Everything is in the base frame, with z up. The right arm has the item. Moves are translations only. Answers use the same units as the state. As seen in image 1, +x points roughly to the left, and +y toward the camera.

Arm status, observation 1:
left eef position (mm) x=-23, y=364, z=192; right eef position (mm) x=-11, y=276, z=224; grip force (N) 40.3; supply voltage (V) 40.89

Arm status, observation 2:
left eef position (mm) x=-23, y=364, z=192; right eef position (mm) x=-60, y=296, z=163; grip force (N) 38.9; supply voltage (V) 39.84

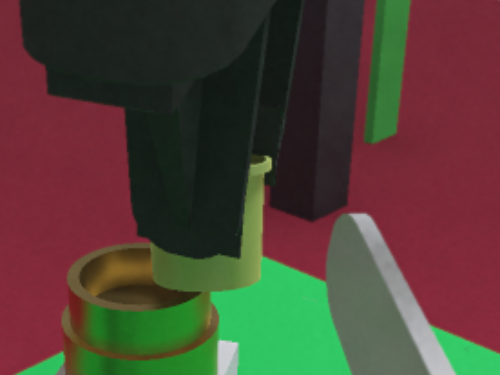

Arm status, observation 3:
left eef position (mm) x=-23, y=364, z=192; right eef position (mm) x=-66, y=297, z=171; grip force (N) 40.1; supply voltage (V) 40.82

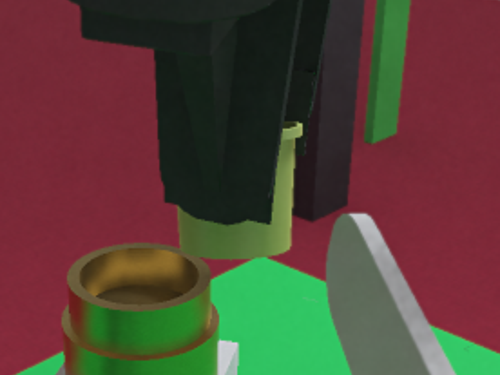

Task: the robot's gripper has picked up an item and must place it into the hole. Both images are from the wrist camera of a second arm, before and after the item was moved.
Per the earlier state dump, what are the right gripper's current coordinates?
x=-66, y=297, z=171
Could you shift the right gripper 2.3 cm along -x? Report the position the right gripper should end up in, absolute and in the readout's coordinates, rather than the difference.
x=-89, y=297, z=171
